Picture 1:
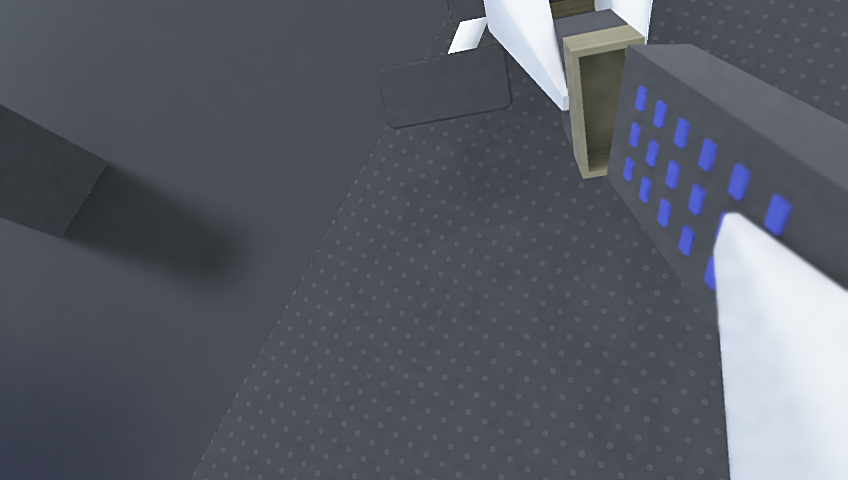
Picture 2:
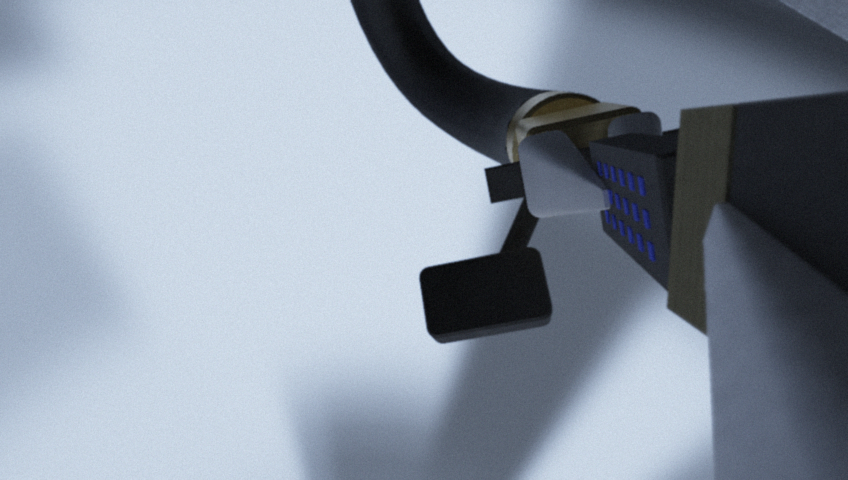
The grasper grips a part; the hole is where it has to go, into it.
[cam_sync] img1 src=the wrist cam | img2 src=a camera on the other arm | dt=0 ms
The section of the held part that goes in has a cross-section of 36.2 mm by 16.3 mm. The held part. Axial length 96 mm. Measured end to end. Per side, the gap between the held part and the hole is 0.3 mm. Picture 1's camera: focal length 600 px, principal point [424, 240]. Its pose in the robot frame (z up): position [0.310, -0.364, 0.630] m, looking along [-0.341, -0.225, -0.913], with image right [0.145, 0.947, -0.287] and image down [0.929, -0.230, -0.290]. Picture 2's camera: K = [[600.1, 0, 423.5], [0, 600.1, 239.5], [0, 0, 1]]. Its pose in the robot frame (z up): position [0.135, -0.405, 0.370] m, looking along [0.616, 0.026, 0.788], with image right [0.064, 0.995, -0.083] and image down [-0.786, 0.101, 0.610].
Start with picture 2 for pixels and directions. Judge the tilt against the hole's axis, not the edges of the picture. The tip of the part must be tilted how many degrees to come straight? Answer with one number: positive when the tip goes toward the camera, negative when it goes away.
-5.1°

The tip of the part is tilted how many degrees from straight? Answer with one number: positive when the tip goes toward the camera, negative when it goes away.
+5.1°

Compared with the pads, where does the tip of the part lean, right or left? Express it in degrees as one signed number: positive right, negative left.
-1.3

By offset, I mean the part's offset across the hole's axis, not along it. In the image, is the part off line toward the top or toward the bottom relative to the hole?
Toward the bottom

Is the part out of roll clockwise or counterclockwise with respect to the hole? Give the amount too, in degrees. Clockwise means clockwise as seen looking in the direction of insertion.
Clockwise, 11.9 deg

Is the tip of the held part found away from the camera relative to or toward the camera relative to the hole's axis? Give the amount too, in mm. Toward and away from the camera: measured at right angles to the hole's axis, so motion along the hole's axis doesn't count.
Away, 6.3 mm

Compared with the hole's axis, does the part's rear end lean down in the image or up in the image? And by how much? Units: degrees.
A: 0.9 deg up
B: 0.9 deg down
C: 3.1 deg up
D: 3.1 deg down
C

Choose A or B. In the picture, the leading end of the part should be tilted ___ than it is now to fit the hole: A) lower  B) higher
B

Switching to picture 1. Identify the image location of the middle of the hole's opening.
[612, 112]

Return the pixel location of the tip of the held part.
[645, 112]

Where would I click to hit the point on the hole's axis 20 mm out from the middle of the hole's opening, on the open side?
[626, 134]

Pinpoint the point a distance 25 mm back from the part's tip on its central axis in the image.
[682, 146]

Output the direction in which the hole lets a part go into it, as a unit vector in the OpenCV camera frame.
[0.08, -0.49, 0.87]

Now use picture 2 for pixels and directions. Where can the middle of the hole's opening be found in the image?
[724, 211]

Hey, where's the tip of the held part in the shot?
[701, 223]

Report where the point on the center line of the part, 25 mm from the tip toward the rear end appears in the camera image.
[670, 208]

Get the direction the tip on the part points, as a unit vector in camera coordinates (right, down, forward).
[-0.10, 0.20, -0.98]

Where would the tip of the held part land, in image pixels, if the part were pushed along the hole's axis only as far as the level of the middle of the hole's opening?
[746, 237]

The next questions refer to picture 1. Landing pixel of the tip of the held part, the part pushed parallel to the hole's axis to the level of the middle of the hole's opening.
[628, 91]

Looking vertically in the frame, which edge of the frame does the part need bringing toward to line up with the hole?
The bottom edge

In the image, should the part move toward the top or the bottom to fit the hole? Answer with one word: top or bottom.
bottom
